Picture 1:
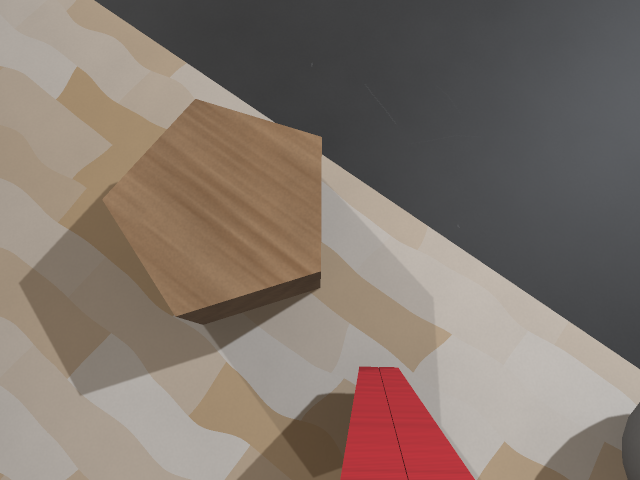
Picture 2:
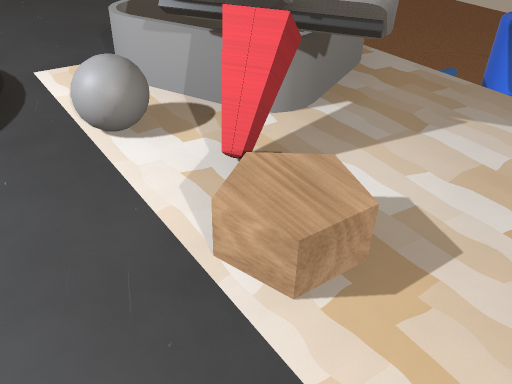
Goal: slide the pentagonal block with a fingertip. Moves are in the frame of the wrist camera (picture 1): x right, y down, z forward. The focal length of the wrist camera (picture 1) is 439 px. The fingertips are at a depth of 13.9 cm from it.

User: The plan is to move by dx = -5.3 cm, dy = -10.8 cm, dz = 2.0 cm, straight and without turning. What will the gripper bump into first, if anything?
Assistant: The pentagonal block

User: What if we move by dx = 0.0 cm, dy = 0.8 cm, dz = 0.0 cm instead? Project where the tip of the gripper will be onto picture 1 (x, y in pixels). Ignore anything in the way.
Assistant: (376, 410)

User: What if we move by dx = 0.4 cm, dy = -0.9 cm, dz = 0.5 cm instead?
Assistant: (385, 350)

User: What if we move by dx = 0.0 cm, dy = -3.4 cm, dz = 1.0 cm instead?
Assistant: (373, 275)
